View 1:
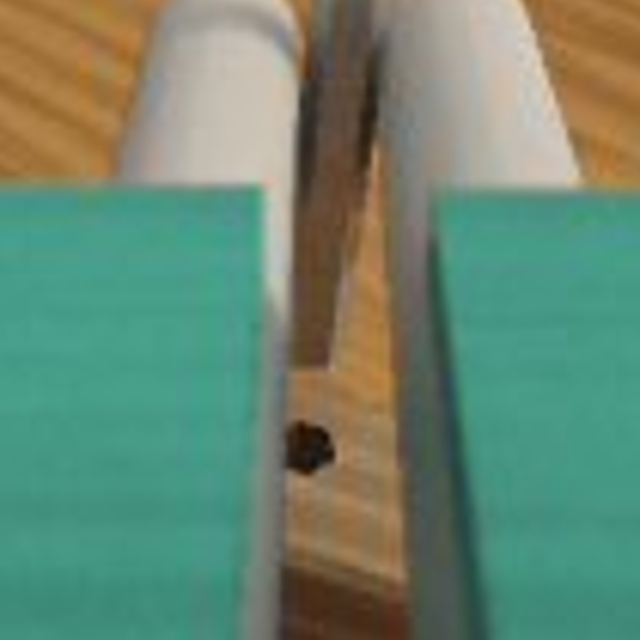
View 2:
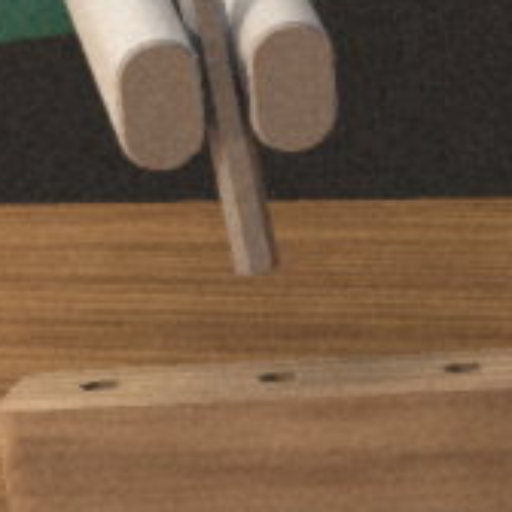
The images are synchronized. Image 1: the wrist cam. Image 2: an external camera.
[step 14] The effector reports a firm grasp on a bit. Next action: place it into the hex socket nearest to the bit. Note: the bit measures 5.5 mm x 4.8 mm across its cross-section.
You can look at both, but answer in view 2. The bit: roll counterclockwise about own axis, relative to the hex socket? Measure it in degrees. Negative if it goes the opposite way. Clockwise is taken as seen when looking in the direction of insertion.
20.7
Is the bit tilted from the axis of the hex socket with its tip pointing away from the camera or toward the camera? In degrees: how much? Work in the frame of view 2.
2.6 deg away
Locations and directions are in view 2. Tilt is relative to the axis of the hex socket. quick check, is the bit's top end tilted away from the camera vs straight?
no
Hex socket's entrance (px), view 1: [303, 447]
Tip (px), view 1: [311, 348]
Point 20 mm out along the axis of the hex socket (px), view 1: [300, 293]
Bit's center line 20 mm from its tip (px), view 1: [331, 165]
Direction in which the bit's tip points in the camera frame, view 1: [-0.04, 0.71, 0.71]
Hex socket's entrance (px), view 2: [279, 376]
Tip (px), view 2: [259, 271]
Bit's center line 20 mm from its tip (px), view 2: [226, 116]
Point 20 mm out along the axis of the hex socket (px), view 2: [258, 218]
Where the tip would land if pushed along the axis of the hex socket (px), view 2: [273, 377]
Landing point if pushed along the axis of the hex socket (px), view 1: [312, 448]
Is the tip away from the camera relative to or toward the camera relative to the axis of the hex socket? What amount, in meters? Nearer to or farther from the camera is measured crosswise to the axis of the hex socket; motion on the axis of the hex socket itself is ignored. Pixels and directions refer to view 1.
0.000 m
